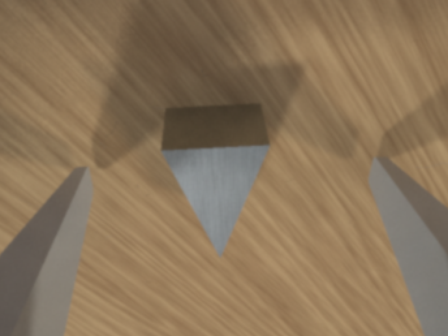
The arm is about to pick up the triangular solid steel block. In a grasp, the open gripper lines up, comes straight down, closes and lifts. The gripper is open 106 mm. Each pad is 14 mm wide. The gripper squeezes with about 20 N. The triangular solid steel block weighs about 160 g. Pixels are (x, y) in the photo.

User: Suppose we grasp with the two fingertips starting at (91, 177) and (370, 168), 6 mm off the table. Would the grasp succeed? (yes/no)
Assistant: yes
